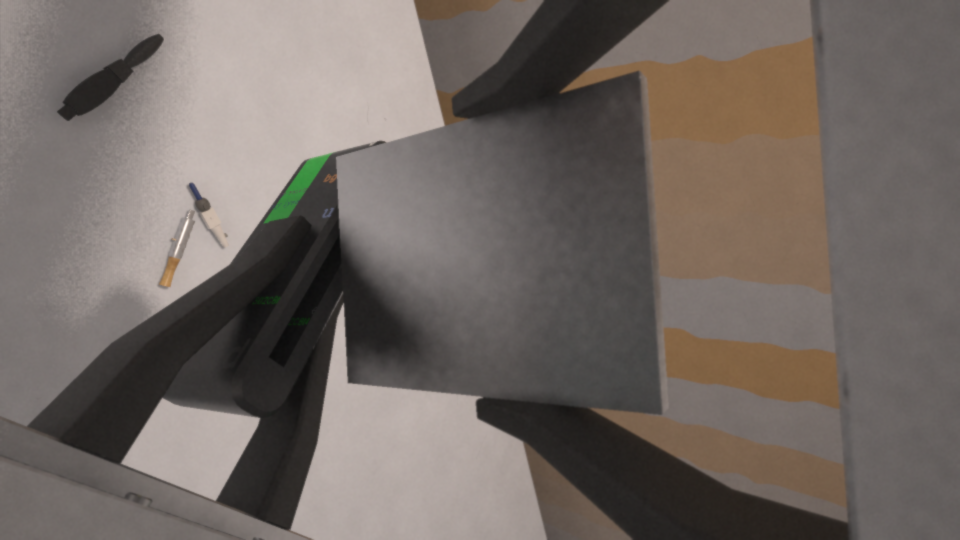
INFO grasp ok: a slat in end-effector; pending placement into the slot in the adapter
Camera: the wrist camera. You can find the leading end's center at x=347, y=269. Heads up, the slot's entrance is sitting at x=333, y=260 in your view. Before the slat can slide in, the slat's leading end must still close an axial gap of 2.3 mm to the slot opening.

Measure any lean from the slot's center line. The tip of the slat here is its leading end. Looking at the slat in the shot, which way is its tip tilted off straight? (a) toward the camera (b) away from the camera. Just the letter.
b
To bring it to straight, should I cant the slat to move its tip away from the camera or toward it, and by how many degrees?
Tip toward the camera, 4°
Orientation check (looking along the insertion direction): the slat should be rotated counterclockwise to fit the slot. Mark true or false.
False
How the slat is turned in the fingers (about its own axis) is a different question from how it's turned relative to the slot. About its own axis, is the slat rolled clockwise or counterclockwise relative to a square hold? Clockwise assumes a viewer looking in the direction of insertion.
Clockwise
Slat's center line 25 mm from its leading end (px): x=407, y=264
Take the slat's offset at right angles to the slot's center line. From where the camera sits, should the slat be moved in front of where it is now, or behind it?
in front
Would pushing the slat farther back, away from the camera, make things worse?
Yes
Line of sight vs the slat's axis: 41°
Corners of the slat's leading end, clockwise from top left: x=335, y=157, x=348, y=159, x=359, y=379, x=347, y=383
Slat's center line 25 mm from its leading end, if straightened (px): x=410, y=264
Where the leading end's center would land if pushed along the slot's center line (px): x=342, y=269
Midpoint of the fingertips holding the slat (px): x=489, y=256
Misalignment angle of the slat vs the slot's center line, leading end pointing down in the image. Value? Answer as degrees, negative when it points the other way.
0
